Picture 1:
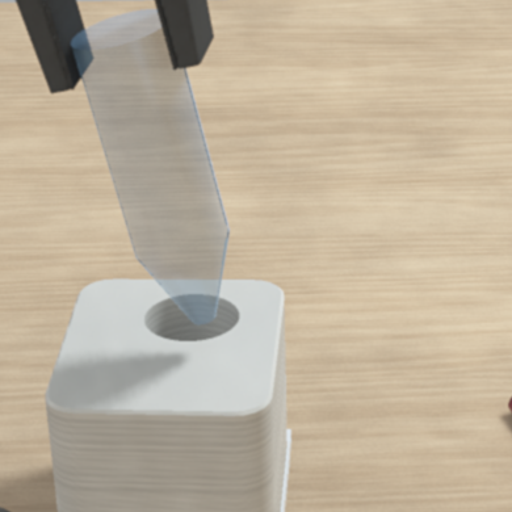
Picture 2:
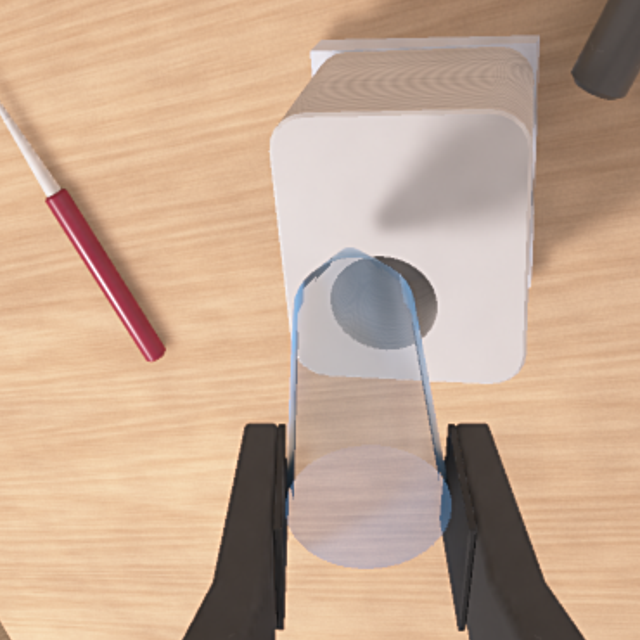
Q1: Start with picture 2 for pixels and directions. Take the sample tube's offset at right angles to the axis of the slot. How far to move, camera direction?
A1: 13.7 mm away from the camera.
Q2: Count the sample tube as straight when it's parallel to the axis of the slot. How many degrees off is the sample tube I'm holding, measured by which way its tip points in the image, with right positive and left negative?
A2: -12°
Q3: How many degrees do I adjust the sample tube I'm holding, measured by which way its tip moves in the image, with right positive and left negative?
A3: 12°
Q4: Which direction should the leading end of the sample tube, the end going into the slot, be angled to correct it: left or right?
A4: right
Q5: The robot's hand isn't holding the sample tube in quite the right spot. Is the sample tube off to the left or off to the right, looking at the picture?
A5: It's off to the left.
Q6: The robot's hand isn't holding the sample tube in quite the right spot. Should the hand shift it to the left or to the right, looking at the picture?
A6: It should shift it to the right.
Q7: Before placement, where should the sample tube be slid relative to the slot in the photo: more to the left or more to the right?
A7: It should be slid more to the right.
